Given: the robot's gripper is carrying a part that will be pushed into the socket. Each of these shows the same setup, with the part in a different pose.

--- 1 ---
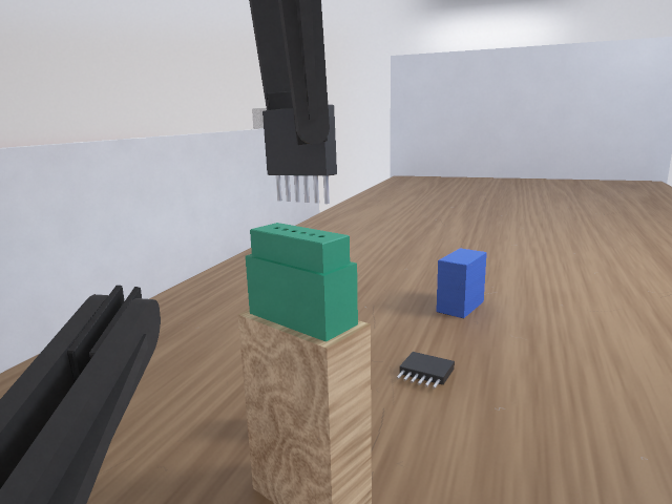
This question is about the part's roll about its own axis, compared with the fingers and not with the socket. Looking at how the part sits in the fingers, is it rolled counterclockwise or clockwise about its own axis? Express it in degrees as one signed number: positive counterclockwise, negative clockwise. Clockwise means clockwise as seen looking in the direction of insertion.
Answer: 28
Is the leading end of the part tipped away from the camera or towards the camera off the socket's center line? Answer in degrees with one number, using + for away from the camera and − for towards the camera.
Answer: -3
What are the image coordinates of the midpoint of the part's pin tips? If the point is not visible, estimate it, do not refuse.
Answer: (302, 202)
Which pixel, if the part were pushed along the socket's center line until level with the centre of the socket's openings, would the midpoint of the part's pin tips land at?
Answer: (303, 233)
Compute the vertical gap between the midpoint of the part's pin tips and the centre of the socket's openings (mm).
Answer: 12.5

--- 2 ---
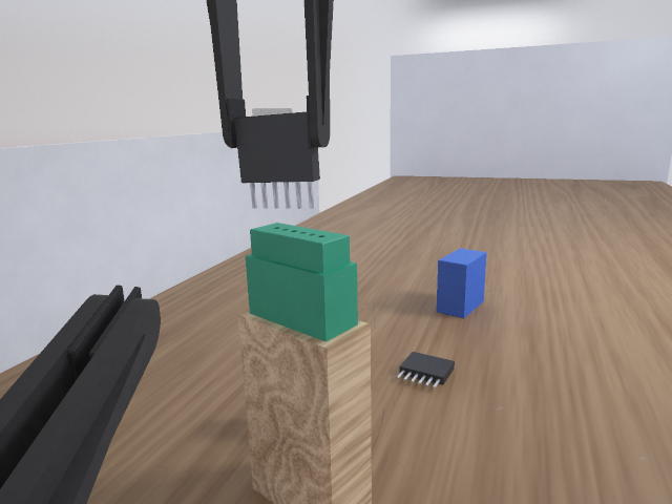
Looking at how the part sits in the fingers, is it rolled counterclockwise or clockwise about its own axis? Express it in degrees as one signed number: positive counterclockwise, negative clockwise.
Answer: 0
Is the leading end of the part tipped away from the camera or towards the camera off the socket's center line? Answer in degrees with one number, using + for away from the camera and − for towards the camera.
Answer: -2
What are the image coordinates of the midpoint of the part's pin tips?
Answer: (282, 208)
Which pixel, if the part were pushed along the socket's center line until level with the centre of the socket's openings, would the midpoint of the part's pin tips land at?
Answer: (284, 233)
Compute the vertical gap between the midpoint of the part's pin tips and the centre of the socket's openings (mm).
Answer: 10.2

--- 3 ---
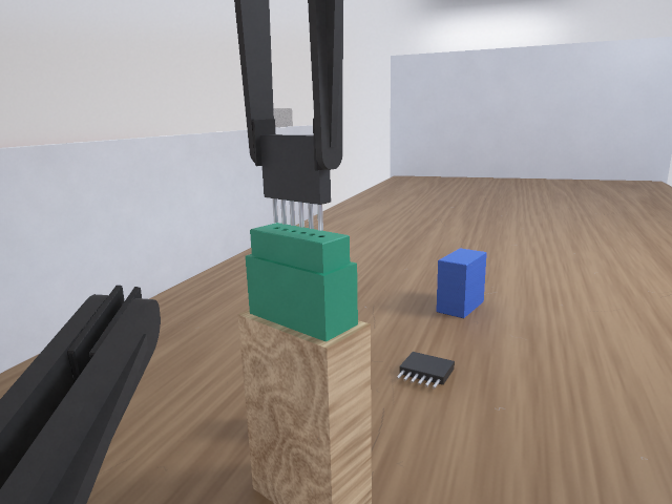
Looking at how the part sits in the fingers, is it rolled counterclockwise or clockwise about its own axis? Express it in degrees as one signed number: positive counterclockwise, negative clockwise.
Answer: 0
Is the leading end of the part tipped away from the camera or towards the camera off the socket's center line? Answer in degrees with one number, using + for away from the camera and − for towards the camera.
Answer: 0
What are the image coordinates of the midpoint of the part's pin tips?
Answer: (297, 225)
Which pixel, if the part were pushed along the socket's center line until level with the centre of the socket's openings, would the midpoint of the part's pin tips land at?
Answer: (297, 231)
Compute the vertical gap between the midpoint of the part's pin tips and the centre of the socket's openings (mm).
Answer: 2.5

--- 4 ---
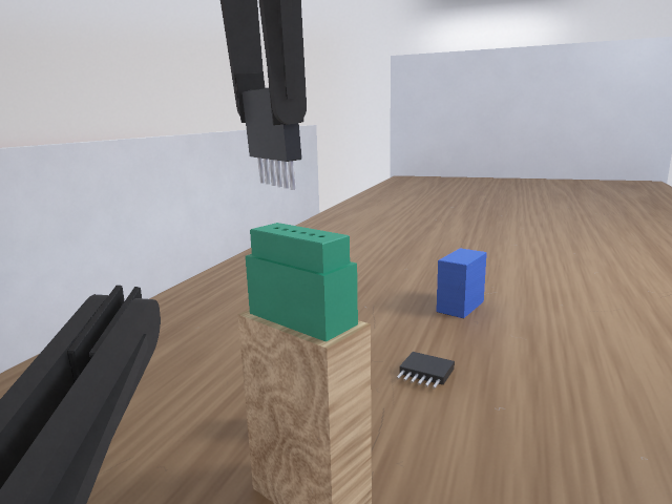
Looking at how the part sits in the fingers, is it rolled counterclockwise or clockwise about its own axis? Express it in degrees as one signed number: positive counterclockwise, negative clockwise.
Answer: 4
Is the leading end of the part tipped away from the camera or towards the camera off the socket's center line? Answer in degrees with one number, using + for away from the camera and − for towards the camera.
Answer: 1
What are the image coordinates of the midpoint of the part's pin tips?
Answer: (277, 186)
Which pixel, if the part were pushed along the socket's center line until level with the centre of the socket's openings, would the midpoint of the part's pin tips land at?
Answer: (279, 235)
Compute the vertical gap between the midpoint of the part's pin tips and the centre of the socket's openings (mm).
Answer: 19.5

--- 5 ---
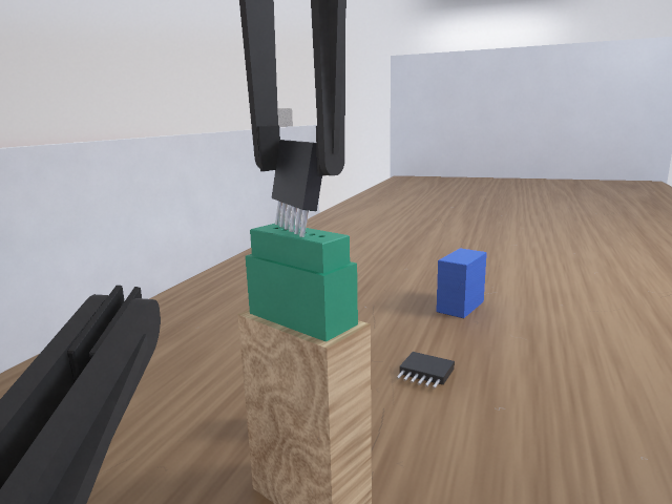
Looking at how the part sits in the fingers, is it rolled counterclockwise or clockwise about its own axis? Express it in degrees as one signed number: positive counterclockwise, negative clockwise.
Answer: -20
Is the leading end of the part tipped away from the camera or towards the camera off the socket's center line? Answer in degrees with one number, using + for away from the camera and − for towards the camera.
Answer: -5
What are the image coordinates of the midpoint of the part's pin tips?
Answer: (288, 230)
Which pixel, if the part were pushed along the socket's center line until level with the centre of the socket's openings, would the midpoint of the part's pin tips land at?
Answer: (288, 231)
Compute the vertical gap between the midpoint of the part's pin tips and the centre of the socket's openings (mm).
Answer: 0.4

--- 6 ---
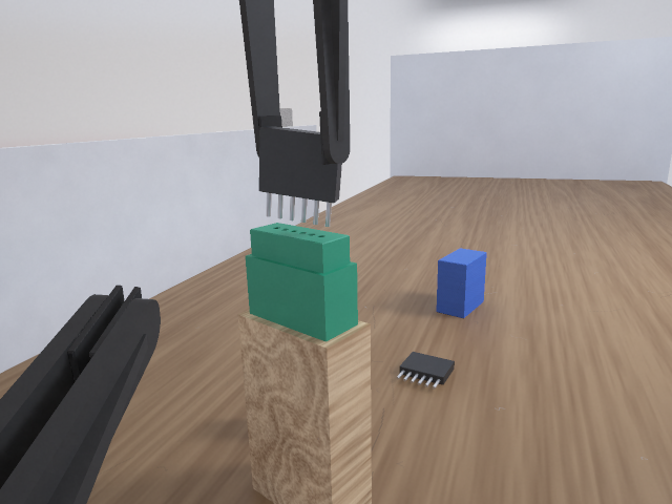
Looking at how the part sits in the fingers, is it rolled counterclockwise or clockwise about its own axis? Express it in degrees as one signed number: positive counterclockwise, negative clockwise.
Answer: 24
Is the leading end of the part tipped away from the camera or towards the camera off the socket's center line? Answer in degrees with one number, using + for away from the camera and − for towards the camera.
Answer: 7
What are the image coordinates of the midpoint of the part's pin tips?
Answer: (297, 221)
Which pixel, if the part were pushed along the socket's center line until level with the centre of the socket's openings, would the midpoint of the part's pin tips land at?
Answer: (298, 231)
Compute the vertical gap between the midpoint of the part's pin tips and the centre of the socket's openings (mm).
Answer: 4.5
